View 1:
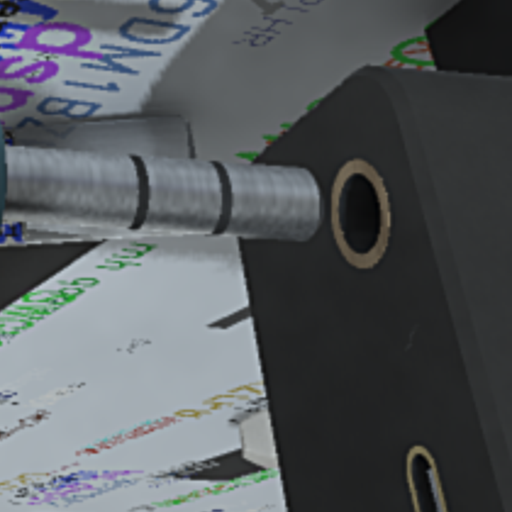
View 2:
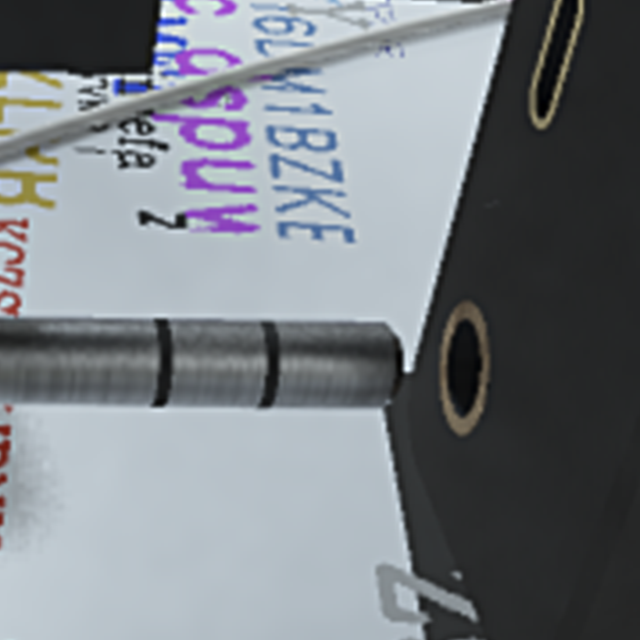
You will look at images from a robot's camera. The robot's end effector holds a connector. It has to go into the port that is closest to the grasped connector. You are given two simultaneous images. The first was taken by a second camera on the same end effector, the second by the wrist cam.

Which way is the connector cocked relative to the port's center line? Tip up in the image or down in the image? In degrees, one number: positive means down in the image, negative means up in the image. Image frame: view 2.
0
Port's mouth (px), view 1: [359, 213]
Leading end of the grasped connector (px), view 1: [311, 204]
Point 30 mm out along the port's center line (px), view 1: [38, 190]
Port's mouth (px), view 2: [464, 368]
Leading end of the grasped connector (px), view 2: [394, 365]
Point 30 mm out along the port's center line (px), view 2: [43, 362]
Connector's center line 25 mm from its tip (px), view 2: [45, 361]
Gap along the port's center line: 4.8 mm
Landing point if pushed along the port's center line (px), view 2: [461, 366]
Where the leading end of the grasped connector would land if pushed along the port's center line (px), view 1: [361, 208]

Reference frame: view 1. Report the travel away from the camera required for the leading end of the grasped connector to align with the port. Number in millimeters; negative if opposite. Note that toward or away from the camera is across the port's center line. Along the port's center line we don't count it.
0.4
